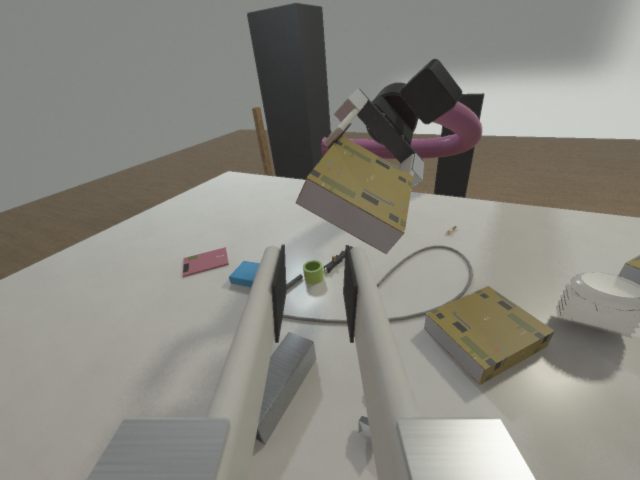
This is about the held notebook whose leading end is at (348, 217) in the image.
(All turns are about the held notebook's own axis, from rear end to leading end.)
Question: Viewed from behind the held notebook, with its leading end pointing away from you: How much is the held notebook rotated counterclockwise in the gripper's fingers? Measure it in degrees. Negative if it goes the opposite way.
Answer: -17
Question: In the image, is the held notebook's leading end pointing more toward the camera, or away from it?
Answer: toward
